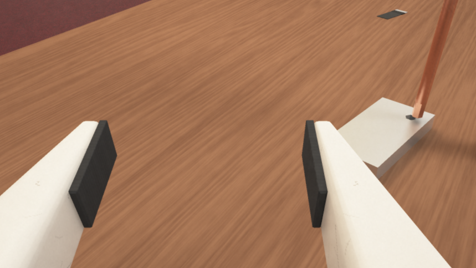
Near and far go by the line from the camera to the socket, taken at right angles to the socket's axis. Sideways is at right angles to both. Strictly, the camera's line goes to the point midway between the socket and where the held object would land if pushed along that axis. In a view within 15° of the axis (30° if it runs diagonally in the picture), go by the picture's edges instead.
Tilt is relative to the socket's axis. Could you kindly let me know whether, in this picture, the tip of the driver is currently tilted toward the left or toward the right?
The tip is tilted toward the left.

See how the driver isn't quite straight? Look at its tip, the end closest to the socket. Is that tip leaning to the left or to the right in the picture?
Left

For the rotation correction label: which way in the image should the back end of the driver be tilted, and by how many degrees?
Left, 3°

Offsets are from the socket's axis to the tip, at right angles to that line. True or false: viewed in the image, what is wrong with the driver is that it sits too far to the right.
True

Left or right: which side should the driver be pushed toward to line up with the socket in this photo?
left
